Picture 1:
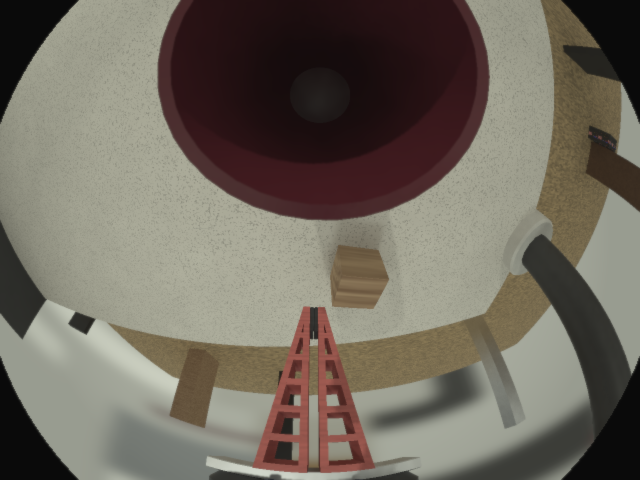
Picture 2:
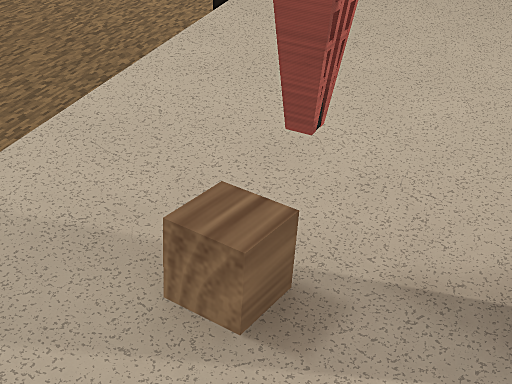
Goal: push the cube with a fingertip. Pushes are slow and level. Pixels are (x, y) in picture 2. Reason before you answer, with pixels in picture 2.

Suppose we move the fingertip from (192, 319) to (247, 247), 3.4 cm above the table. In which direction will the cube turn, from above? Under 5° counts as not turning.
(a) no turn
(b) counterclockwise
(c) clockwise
Center of mass: (230, 254)
Looking along the push, its line passes 1.2 cm right of the center of mass.
Pushing on the right turns it counterclockwise.
Answer: b
